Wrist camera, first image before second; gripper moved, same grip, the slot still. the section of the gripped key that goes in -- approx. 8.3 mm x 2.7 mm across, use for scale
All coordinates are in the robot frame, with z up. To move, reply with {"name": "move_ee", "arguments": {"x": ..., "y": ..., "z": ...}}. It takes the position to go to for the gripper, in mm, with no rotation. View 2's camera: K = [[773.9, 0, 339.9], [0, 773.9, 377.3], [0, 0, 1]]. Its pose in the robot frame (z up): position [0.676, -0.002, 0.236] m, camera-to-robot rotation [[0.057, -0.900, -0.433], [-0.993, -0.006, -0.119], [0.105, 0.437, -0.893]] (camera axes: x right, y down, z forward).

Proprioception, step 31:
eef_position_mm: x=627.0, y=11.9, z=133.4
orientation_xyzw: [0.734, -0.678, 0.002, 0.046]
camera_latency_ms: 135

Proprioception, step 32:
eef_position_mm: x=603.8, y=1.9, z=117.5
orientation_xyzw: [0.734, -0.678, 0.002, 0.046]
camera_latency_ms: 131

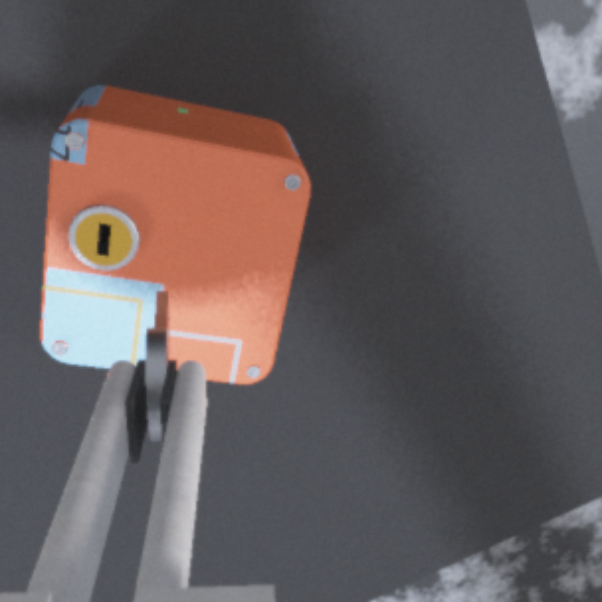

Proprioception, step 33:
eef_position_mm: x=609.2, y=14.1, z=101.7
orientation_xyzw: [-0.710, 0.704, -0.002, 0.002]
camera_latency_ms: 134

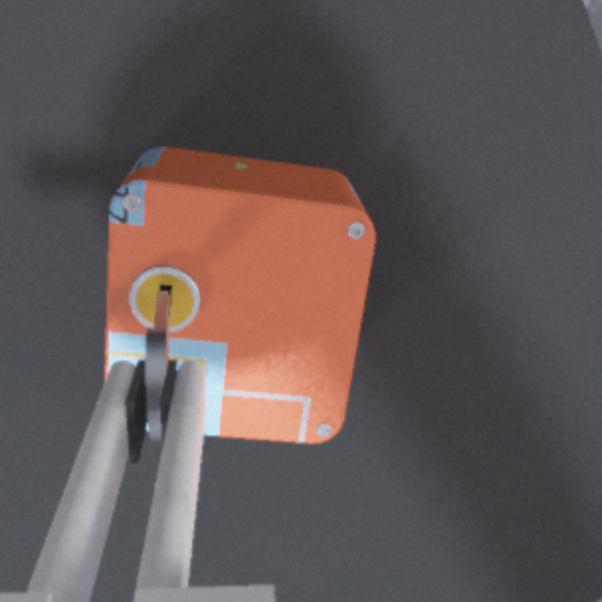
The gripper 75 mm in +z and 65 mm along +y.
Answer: {"name": "move_ee", "arguments": {"x": 609.2, "y": 79.1, "z": 176.7}}
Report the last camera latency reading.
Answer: 134 ms
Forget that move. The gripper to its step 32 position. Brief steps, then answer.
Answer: Now at x=609.2, y=14.1, z=101.7
Move by x=-5.4, y=-12.2, z=15.8
x: 609.2 - 5.4 = 603.8
y: 14.1 - 12.2 = 1.9
z: 101.7 + 15.8 = 117.5
Final answer: {"name": "move_ee", "arguments": {"x": 603.8, "y": 1.9, "z": 117.5}}
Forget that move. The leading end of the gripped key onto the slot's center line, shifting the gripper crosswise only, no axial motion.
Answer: {"name": "move_ee", "arguments": {"x": 608.4, "y": 14.2, "z": 101.7}}
